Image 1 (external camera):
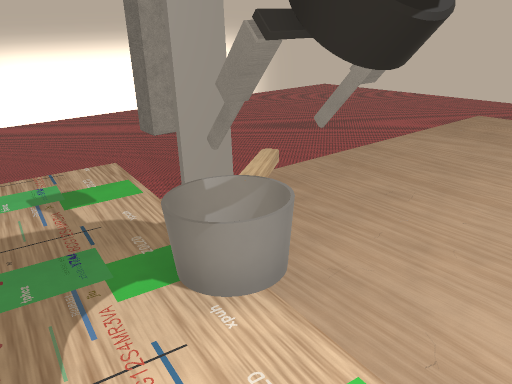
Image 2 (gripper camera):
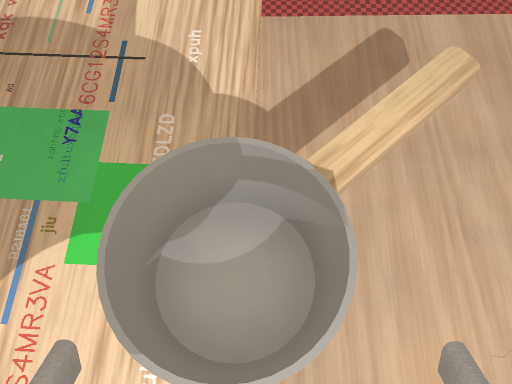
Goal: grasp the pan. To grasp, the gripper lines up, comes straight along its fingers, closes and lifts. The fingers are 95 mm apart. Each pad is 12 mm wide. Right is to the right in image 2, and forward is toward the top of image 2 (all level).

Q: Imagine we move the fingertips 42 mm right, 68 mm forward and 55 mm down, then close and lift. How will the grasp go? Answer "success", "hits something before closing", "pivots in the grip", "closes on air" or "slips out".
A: closes on air

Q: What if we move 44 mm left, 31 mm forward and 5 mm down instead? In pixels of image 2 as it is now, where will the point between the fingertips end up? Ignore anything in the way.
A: (115, 248)
